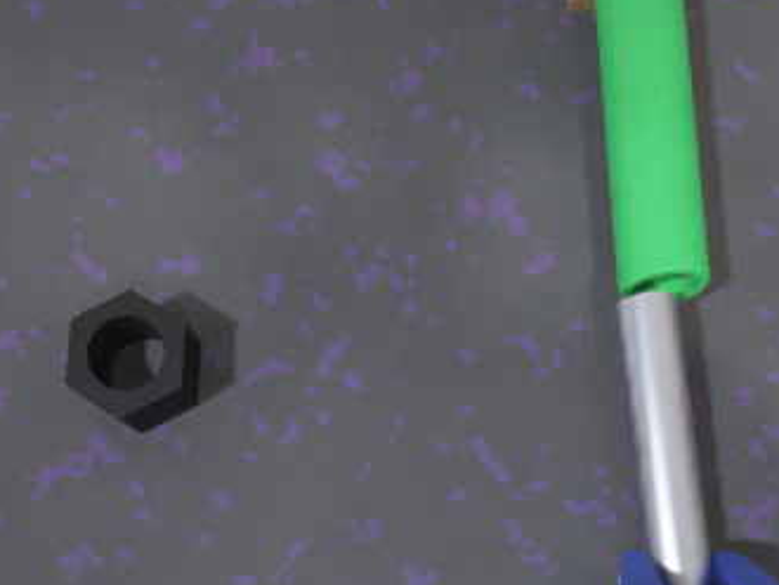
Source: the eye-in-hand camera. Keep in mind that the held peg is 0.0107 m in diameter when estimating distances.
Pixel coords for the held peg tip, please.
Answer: (643, 304)

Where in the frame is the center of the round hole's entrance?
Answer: (663, 289)

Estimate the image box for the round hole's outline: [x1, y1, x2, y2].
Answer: [629, 273, 699, 303]

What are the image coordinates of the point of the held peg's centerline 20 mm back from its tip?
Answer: (658, 422)

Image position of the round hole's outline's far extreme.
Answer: (664, 302)

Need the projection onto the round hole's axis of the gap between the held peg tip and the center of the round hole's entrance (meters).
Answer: 0.0021

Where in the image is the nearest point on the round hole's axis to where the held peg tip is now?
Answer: (664, 301)

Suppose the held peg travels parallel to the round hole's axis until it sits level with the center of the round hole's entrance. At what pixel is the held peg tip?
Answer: (642, 292)

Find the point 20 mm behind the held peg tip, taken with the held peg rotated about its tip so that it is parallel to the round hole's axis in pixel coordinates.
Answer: (653, 421)

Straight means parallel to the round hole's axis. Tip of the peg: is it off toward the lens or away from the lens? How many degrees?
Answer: Toward the lens, 3.0°

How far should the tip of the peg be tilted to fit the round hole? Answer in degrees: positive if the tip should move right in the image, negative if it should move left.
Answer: +2.3°

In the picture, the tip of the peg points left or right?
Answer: left

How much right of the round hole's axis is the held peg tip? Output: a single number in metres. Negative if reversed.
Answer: -0.0034

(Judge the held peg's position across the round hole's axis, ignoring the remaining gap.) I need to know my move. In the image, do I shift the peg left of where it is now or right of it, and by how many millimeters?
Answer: Right of it, 3.4 mm
